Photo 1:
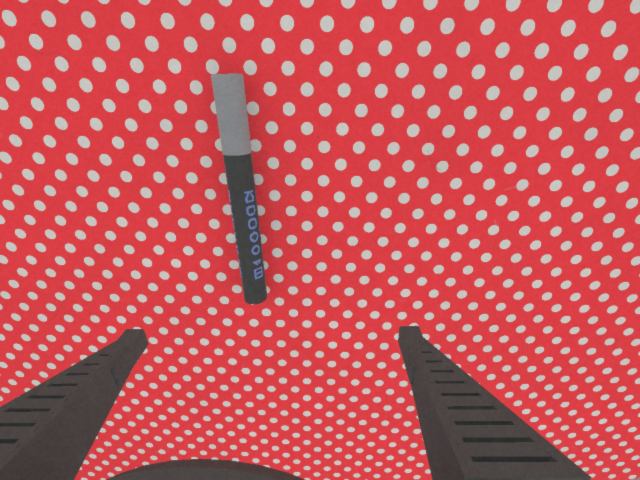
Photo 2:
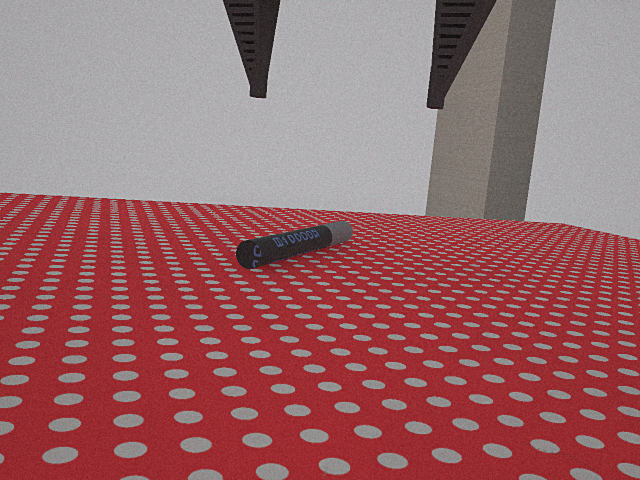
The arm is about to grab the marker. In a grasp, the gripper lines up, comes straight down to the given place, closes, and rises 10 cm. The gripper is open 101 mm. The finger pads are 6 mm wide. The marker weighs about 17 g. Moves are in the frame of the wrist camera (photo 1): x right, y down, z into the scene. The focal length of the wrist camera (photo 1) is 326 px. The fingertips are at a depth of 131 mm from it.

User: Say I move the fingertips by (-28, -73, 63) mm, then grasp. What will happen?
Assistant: It's held firmly, and lifts cleanly.

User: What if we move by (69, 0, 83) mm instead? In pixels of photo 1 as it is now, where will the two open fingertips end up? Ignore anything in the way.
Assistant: (318, 299) and (472, 297)

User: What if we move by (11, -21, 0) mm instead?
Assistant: (173, 285) and (425, 281)
